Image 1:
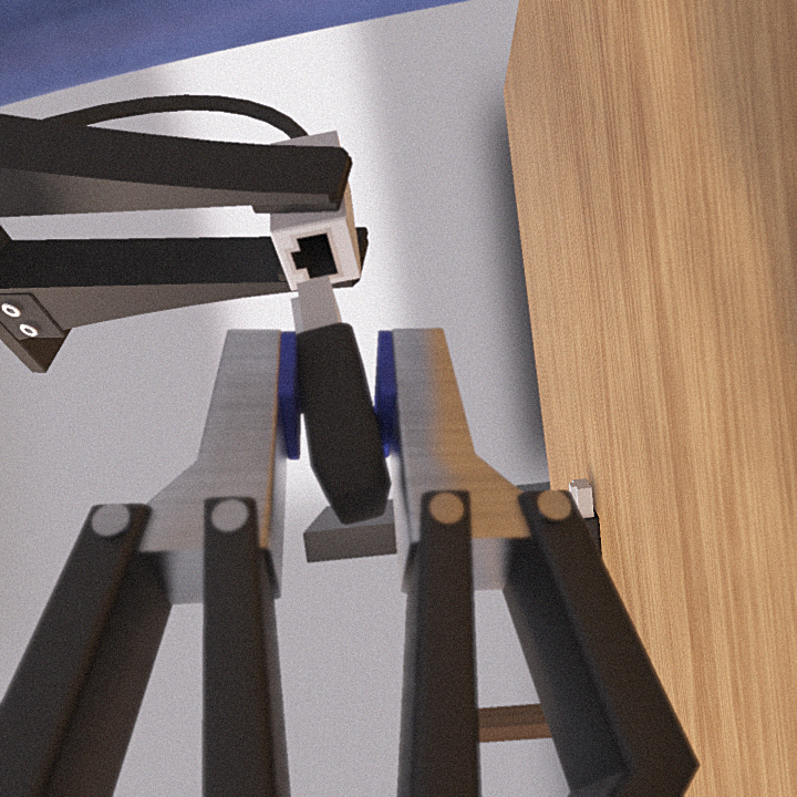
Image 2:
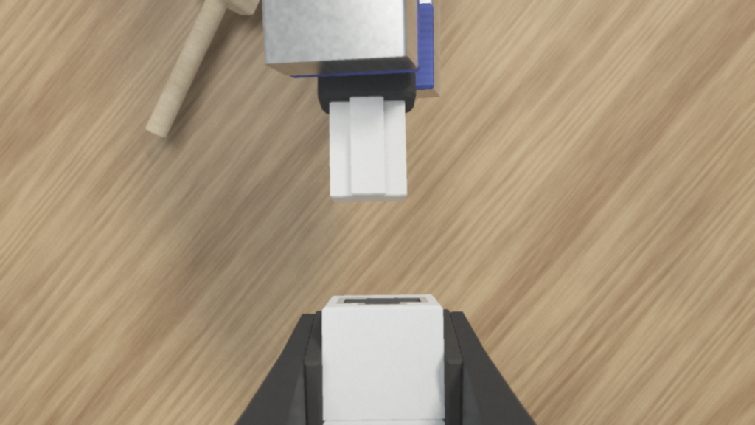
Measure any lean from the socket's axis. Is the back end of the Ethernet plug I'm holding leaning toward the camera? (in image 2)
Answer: No.
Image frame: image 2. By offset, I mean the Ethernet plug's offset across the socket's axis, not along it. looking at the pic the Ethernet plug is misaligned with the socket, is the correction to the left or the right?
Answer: to the right
